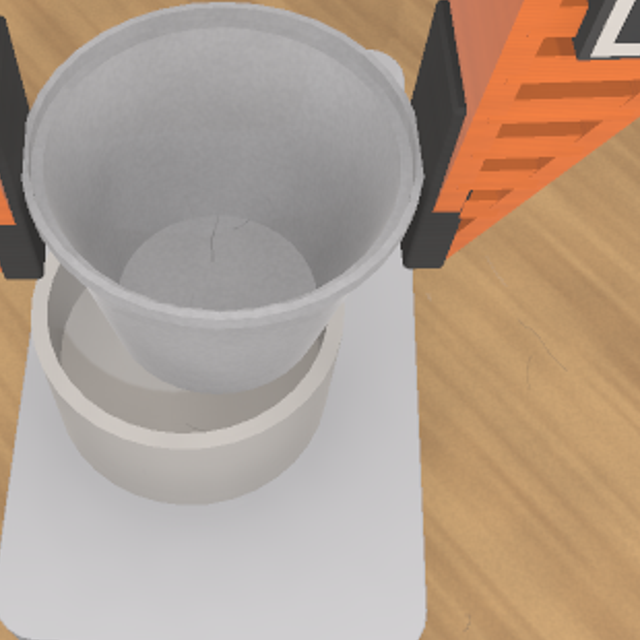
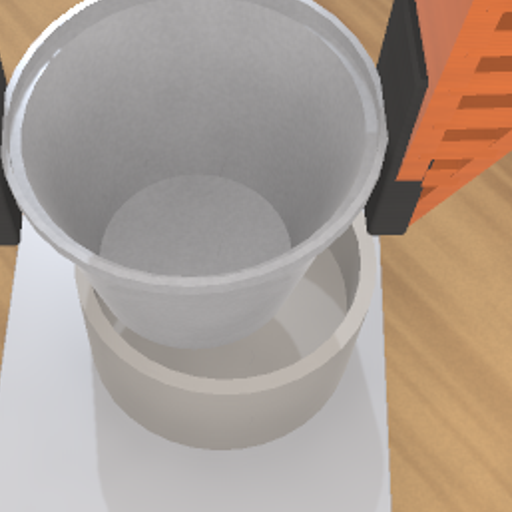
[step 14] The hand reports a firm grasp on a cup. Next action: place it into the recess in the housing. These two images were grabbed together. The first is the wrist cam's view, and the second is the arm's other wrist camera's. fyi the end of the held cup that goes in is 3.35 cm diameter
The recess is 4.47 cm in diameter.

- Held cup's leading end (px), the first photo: (217, 300)
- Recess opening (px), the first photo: (186, 305)
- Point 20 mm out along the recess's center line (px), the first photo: (181, 228)
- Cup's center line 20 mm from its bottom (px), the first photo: (219, 220)
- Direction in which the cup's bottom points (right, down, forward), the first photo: [0.02, 0.40, 0.92]
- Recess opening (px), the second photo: (224, 256)
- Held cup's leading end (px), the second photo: (195, 257)
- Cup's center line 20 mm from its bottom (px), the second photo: (193, 183)
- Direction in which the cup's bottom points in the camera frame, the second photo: [0.06, 0.36, 0.93]
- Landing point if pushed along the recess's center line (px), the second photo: (195, 259)
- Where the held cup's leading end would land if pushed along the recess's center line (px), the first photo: (217, 302)

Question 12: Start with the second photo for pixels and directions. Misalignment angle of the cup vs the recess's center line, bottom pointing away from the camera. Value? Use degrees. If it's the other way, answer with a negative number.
1.1

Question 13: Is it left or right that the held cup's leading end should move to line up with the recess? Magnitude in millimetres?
Right, 5 mm

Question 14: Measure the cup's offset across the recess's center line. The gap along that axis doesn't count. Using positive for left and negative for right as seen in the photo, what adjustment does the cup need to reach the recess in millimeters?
-5 mm

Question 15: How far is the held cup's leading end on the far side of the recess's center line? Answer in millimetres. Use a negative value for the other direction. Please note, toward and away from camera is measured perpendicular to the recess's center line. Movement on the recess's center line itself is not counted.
-1

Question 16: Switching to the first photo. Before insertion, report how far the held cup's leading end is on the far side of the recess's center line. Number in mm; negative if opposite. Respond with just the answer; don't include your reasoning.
0

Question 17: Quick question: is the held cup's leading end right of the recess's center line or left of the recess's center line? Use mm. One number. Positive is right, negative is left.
5

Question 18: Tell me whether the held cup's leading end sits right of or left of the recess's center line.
Right
